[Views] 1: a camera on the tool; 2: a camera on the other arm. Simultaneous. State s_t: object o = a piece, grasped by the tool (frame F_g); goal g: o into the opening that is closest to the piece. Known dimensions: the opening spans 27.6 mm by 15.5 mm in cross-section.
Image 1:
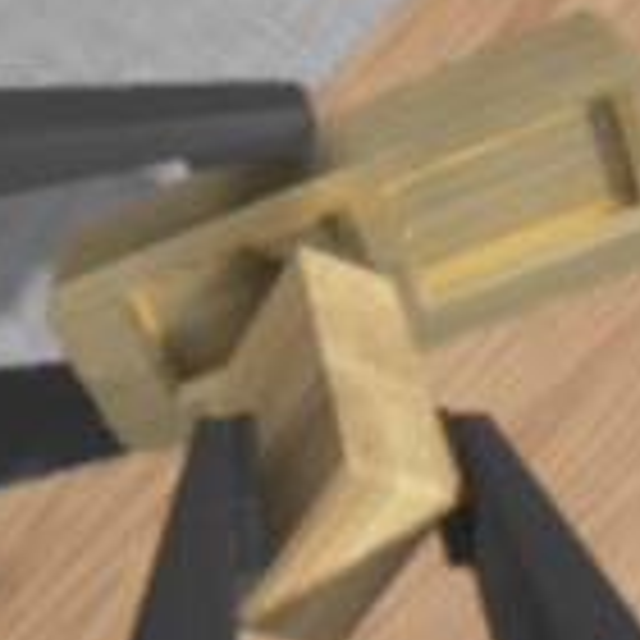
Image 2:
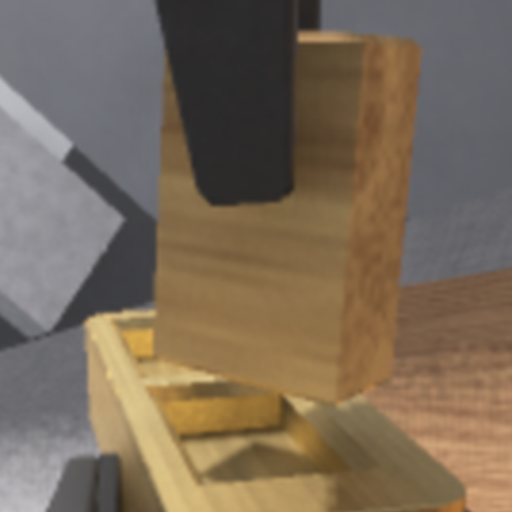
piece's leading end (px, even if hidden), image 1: (296, 336)
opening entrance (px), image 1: (256, 308)
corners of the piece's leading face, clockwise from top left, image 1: (301, 250), (379, 279), (291, 415), (217, 390)
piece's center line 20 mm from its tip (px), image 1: (318, 446)
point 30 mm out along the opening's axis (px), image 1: (276, 462)
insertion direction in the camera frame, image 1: [-0.05, -0.50, 0.86]
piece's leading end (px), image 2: (268, 373)
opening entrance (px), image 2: (250, 422)
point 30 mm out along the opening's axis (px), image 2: (248, 152)
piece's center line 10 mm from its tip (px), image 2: (273, 288)
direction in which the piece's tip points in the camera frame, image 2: [-0.04, 0.97, 0.22]
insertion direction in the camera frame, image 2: [0.03, 0.97, 0.24]
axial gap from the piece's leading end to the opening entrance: 4.4 mm
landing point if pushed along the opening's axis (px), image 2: (268, 409)
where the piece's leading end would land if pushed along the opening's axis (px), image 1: (292, 317)

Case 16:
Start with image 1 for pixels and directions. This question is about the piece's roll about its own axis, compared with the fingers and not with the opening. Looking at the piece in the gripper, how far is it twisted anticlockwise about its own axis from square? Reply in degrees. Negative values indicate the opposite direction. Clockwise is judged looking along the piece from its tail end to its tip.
-26.5

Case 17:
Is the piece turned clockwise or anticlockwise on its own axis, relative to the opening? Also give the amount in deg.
40.5 degrees anticlockwise

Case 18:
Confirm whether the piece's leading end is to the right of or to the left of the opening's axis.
right

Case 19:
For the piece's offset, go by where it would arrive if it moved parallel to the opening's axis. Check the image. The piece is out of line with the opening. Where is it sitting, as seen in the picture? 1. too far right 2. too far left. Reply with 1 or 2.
1

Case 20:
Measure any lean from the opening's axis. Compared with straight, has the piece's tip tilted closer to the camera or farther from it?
Closer to the camera.

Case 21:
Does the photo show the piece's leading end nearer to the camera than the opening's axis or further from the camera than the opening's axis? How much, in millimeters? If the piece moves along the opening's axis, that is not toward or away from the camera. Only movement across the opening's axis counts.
2.1 mm further

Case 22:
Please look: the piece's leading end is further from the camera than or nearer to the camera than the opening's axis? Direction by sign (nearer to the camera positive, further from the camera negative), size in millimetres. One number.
-2.1

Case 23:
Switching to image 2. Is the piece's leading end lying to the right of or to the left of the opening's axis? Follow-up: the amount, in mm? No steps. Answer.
2.1 mm right

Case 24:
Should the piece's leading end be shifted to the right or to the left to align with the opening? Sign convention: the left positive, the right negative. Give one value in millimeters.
+2.1
